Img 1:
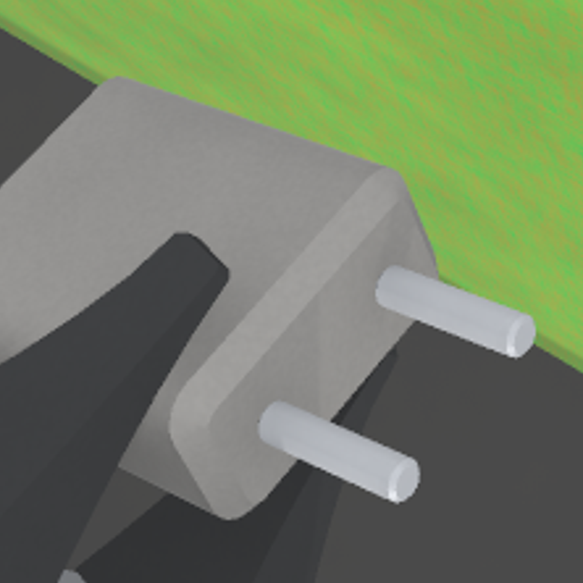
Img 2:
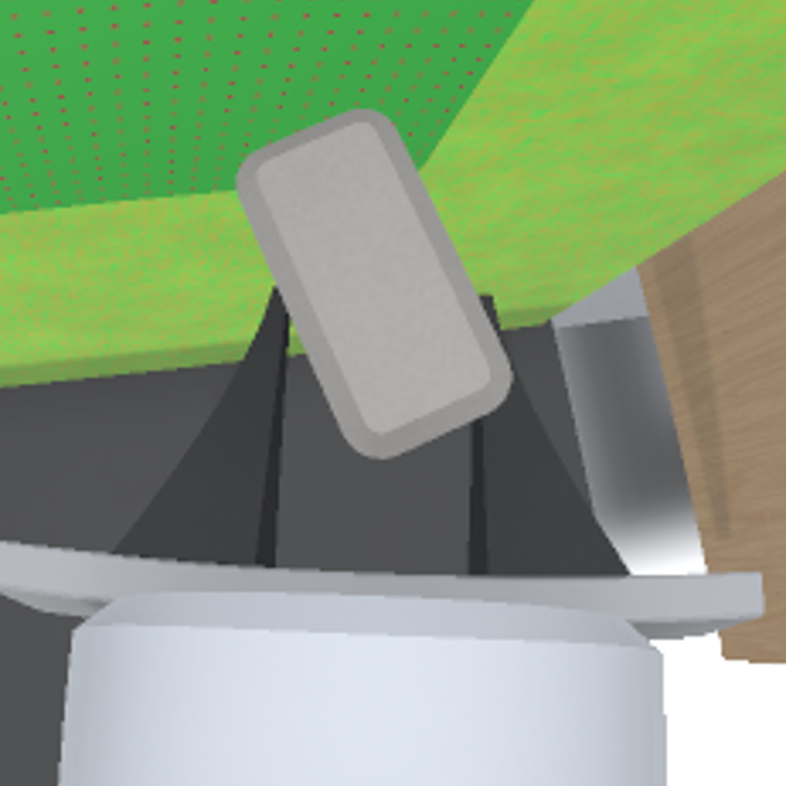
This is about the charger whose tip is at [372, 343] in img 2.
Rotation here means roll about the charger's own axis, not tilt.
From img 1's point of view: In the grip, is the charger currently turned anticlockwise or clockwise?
clockwise
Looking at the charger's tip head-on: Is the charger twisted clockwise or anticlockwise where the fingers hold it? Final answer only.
clockwise
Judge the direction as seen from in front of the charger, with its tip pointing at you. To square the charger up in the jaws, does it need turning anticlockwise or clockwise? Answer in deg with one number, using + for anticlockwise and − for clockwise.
+27
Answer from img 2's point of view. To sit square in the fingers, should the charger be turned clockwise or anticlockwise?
clockwise
